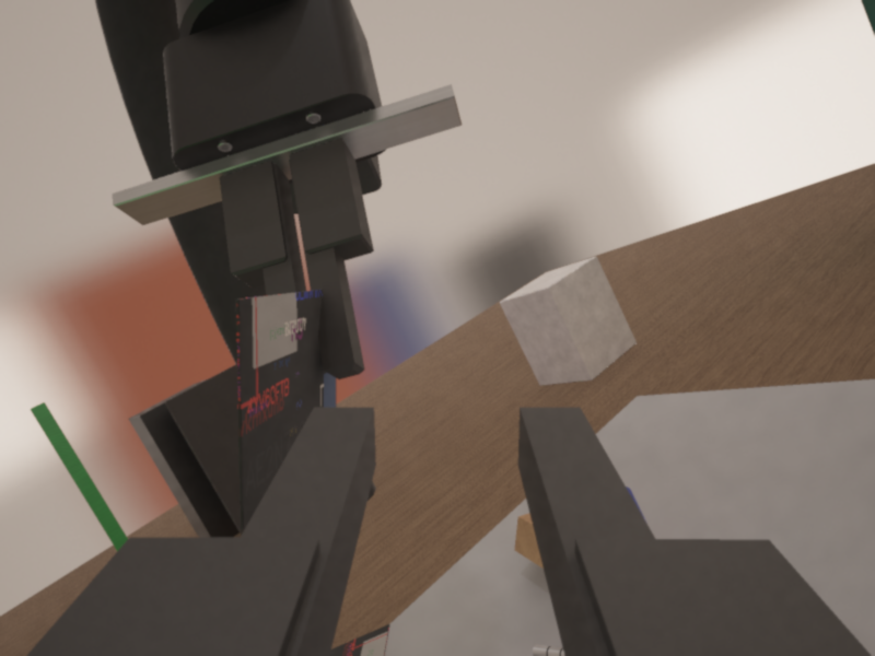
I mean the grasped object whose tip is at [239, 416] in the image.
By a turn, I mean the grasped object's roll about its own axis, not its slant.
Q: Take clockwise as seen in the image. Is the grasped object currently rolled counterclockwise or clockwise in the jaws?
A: clockwise
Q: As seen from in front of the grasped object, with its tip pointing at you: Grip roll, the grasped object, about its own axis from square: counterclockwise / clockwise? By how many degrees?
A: clockwise, 17 degrees
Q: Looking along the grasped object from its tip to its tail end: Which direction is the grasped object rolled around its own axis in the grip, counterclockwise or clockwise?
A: clockwise
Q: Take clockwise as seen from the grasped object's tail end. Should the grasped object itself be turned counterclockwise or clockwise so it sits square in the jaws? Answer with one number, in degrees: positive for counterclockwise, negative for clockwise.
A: -17
